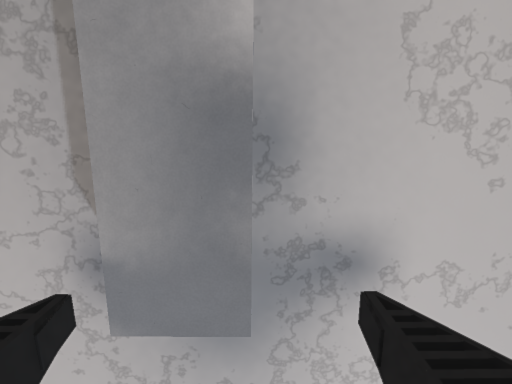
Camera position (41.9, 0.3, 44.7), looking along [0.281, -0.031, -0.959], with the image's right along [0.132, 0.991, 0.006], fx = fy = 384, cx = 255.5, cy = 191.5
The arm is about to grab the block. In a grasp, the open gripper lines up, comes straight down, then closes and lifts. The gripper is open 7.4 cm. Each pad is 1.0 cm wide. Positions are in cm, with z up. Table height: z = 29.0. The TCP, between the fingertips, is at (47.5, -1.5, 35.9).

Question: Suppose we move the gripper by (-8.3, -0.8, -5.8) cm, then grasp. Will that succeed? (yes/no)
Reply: yes

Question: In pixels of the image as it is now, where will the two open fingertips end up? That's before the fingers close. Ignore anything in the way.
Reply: (64, 8) and (278, 6)

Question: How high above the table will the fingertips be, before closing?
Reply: 1.1 cm

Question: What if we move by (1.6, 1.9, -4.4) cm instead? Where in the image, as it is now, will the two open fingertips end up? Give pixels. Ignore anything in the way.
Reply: (185, 273) and (380, 271)

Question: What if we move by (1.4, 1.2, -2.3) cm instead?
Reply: (151, 303) and (378, 301)

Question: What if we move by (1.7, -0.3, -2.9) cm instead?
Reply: (116, 305) and (330, 303)
